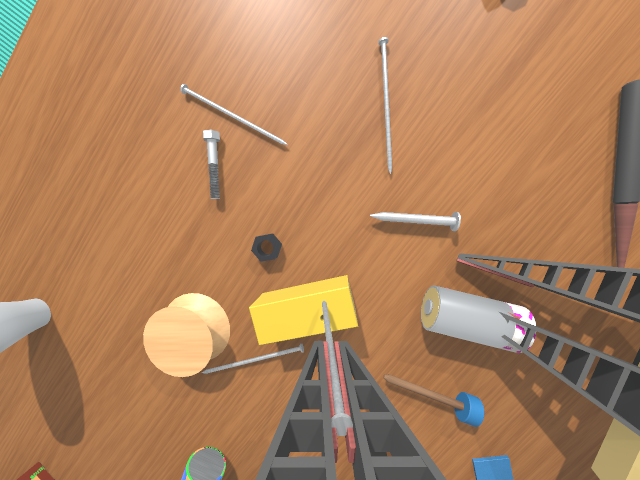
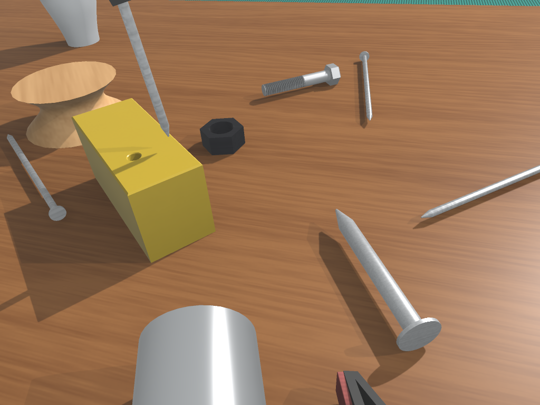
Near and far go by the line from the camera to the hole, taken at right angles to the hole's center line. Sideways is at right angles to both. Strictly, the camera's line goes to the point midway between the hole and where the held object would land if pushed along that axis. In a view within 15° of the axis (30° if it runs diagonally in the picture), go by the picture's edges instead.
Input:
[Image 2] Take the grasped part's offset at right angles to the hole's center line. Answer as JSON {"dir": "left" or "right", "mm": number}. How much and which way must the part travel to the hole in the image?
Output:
{"dir": "left", "mm": 11.5}
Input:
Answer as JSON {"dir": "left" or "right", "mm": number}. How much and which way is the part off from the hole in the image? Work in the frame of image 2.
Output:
{"dir": "right", "mm": 11.5}
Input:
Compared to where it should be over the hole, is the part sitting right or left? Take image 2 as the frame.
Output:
right
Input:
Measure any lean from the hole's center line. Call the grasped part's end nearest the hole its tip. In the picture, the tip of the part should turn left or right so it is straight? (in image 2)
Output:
left
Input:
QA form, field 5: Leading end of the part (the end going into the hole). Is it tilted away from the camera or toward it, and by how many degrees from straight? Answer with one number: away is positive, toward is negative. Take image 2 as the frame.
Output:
7°
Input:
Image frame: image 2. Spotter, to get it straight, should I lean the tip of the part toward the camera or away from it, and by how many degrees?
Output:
Toward the camera, 7°
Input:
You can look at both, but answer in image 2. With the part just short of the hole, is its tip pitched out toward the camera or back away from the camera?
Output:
Back away from the camera
